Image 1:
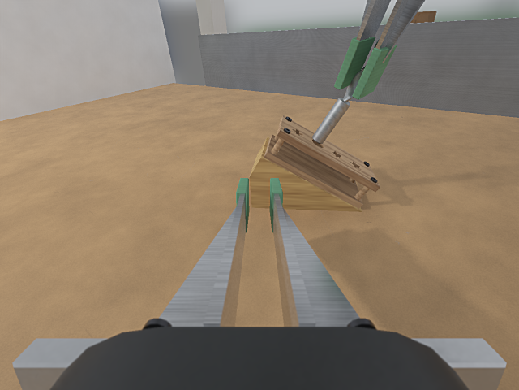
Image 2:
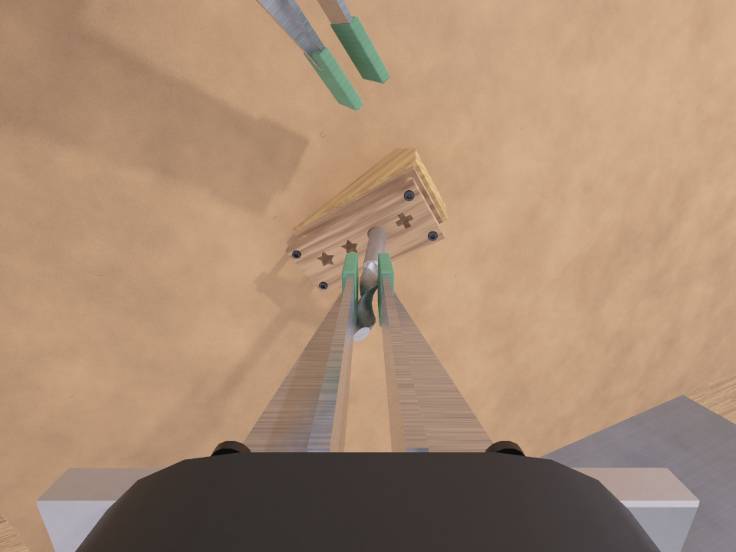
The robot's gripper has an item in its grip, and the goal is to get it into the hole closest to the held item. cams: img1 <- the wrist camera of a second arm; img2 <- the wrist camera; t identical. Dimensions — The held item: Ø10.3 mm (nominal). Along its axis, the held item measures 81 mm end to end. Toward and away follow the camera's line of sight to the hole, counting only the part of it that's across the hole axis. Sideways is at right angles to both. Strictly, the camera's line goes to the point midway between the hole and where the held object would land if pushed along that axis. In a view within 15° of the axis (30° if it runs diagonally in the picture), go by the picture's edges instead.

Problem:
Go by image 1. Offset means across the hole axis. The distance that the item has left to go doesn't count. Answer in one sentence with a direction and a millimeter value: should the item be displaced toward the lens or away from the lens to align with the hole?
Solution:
It should be displaced 1 mm away from the lens.
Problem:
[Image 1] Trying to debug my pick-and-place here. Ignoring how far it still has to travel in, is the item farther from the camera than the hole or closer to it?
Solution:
Closer
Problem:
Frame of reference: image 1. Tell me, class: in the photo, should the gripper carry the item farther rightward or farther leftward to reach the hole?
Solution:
It should carry it farther rightward.
